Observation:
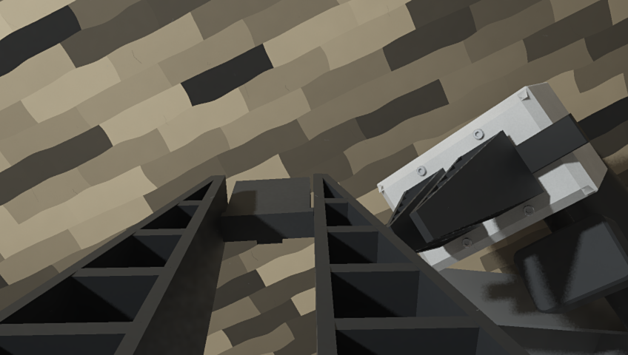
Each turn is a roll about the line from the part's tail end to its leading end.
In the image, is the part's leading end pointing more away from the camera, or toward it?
Away
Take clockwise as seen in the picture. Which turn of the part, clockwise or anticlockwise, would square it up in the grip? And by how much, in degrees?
Clockwise, 2.4 deg
